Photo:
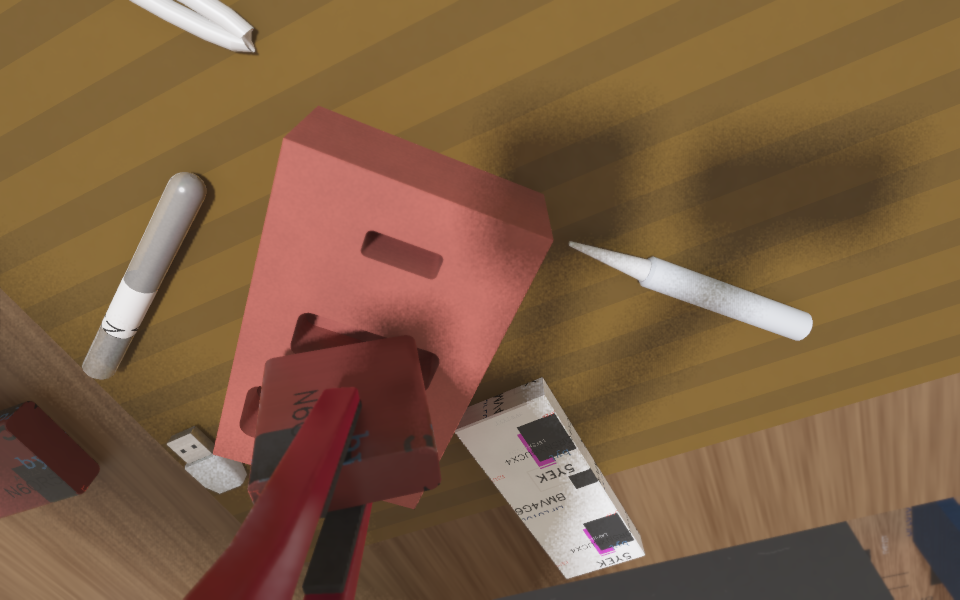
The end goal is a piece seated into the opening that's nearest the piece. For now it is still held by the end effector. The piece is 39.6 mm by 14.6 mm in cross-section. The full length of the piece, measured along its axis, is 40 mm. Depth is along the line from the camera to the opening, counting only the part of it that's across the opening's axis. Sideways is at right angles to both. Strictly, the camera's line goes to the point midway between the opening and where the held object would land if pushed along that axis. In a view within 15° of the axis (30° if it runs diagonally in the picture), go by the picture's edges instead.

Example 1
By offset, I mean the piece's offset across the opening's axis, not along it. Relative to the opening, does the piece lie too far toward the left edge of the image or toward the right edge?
It lies too far toward the left edge.

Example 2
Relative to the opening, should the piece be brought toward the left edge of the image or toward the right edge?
It should be brought toward the right edge.

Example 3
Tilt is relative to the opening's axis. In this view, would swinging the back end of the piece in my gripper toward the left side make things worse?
No

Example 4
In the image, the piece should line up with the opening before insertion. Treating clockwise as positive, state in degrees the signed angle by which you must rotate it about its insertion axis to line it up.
+25°

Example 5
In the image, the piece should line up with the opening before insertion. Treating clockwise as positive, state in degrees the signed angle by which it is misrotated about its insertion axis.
-25°

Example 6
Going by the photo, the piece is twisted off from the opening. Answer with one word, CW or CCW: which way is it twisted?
CCW
